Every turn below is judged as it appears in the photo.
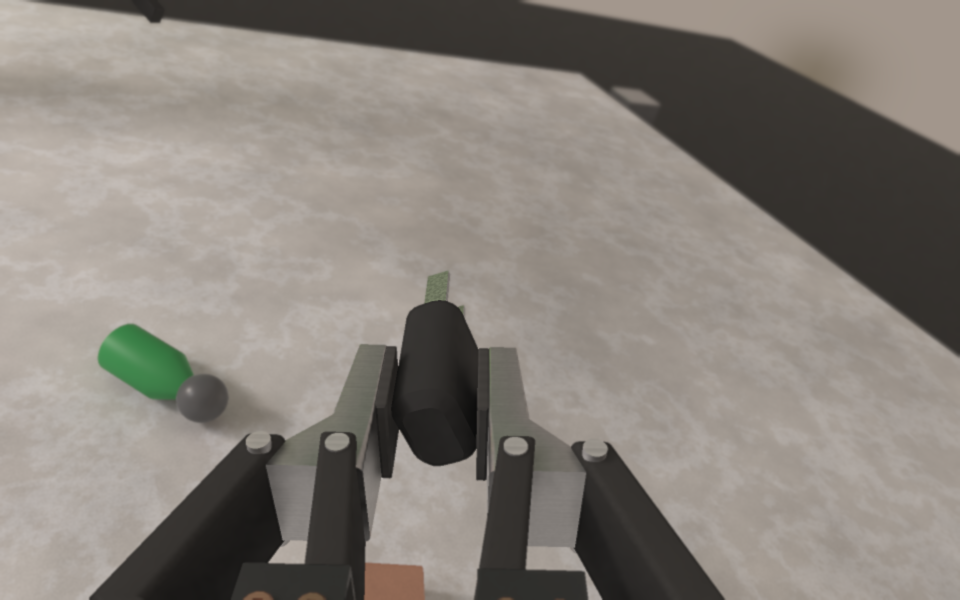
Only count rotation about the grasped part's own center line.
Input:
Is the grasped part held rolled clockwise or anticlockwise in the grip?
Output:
Anticlockwise
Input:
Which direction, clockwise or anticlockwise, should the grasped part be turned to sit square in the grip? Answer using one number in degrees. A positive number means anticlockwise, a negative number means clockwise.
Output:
-20
